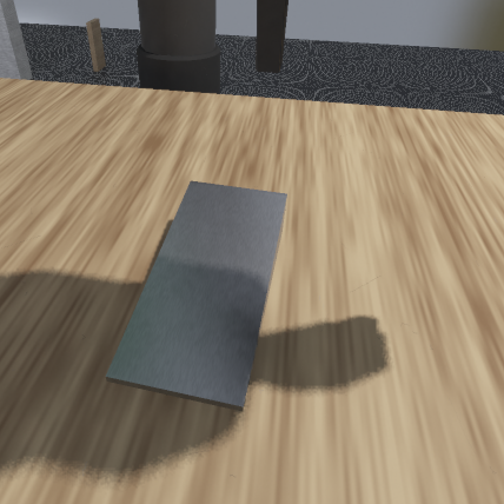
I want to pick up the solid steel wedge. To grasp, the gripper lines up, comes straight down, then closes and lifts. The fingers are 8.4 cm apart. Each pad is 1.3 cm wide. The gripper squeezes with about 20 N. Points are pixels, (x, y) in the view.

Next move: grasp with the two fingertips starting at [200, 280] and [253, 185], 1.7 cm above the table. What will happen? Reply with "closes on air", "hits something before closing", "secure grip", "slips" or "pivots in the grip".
slips
